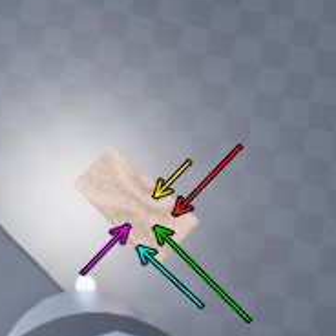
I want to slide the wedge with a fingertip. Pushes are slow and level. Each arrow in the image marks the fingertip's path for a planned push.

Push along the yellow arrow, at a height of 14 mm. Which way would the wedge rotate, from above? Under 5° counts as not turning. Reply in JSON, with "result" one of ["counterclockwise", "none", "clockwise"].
{"result": "none"}
